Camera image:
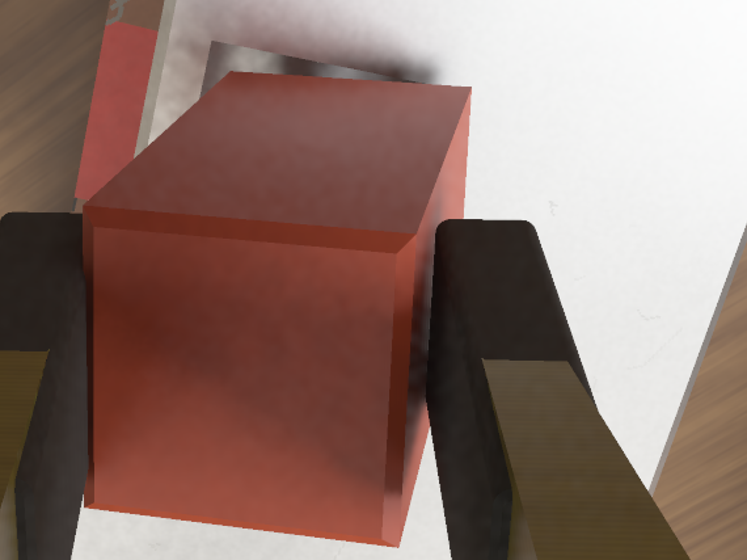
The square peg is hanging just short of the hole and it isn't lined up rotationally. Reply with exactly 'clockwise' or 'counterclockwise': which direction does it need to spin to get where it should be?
clockwise
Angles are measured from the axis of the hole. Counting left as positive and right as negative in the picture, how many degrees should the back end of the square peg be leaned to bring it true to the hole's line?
-10°
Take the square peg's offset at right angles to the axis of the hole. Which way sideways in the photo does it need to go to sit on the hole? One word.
left
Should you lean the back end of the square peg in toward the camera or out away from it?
away
